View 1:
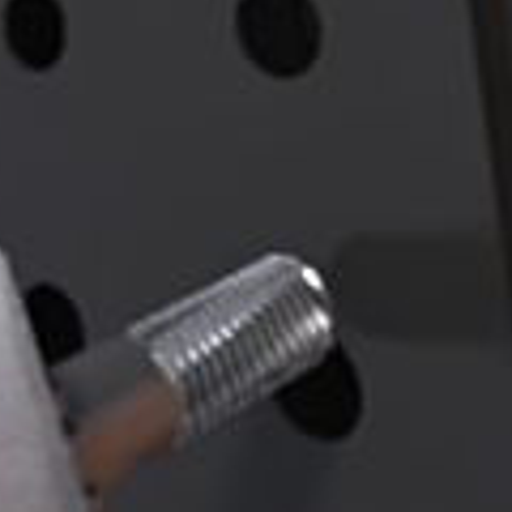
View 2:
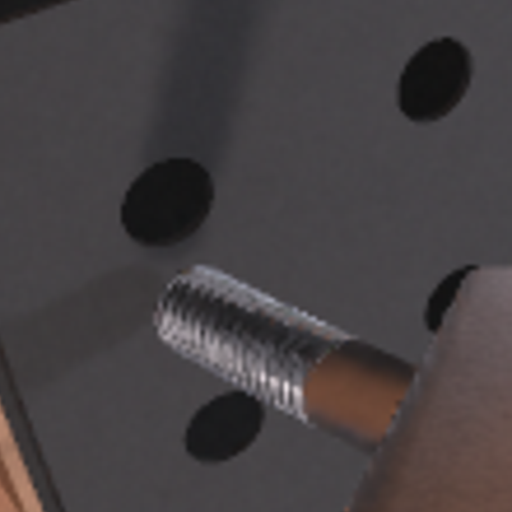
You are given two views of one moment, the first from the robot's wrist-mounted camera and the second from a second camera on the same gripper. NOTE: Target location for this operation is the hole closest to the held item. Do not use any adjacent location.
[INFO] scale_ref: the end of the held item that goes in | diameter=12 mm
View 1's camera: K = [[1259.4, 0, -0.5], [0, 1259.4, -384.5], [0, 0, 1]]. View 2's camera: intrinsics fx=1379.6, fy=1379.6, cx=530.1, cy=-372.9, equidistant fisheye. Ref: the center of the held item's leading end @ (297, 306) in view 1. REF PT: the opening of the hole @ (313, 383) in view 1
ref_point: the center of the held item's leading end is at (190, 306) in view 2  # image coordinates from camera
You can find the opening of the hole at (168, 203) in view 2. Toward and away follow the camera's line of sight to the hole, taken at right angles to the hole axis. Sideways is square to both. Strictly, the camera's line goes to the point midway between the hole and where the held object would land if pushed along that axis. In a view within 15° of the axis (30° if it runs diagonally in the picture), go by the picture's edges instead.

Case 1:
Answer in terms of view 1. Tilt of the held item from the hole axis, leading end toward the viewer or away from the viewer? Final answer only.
Toward
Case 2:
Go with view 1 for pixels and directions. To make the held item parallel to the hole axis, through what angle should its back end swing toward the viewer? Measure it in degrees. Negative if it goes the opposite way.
13
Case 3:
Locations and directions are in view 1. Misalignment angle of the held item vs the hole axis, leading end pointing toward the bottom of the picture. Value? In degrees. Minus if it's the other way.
-1
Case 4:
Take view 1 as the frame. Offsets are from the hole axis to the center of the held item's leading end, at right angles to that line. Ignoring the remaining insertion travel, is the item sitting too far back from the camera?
No.
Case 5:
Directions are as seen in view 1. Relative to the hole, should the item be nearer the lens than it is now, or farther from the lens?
Farther
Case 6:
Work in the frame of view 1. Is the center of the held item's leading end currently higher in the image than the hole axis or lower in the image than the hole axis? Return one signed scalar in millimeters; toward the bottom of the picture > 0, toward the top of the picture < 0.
-8
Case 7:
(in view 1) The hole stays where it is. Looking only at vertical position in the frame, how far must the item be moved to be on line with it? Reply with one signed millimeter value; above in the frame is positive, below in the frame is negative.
-8 mm
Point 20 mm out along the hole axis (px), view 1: (229, 433)
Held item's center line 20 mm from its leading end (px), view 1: (184, 368)
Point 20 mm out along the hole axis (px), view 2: (250, 284)
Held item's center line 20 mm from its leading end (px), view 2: (297, 364)
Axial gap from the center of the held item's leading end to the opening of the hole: 8 mm
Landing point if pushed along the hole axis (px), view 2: (162, 276)
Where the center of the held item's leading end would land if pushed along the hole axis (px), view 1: (326, 292)
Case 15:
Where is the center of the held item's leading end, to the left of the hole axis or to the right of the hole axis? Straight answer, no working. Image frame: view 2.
Left
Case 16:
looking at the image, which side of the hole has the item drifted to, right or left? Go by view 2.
left
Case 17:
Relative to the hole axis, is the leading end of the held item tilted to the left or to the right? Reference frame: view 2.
Left
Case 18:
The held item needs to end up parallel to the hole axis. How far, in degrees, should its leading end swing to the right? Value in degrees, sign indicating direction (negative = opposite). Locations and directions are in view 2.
13
